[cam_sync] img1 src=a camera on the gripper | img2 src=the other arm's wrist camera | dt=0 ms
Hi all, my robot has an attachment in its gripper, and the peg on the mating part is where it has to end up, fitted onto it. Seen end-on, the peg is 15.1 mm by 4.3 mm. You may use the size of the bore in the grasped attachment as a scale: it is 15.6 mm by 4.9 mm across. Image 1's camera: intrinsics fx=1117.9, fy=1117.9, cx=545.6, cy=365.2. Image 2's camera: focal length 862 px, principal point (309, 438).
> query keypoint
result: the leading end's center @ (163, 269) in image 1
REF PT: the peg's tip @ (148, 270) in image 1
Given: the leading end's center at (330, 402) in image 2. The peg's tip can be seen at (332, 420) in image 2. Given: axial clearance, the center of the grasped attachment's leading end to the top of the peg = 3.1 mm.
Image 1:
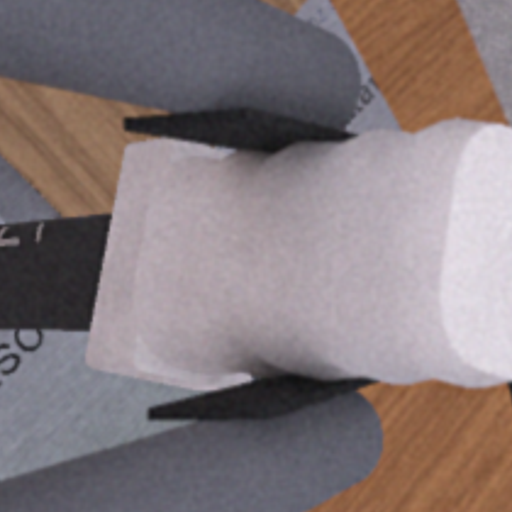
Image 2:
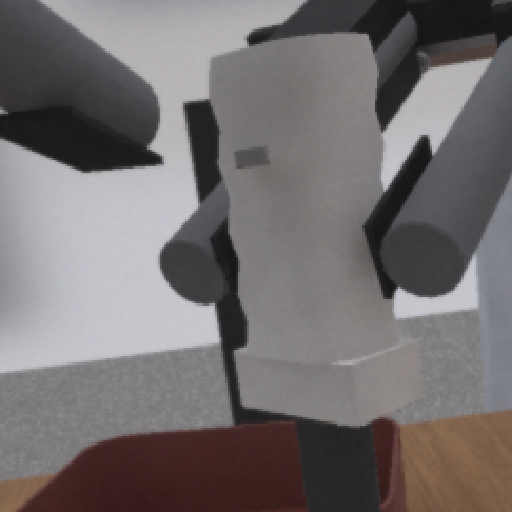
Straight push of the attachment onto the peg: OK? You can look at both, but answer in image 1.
No. Turn the attachment 4 deg anticlockwise, as seen from its rear end. Then guide it straight on.
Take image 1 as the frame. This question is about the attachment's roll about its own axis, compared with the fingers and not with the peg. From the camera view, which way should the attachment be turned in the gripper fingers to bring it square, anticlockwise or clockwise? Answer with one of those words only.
anticlockwise
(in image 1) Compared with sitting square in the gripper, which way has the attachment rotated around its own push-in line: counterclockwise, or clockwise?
It has rotated clockwise, by 17 degrees.
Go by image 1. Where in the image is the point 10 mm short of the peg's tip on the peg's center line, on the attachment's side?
(199, 267)
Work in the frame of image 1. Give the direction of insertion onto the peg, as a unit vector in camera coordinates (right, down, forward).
[-0.81, -0.02, 0.59]
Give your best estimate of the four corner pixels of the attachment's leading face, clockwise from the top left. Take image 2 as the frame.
(239, 406), (307, 381), (426, 398), (357, 428)
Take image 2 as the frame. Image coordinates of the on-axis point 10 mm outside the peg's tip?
(325, 361)
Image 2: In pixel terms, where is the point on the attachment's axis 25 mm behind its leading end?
(311, 246)
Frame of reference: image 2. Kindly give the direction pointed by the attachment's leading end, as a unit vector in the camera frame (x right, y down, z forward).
[0.12, 0.94, 0.31]
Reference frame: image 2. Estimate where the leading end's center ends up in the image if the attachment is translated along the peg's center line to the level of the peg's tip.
(332, 420)
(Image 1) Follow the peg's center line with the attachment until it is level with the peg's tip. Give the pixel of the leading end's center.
(148, 270)
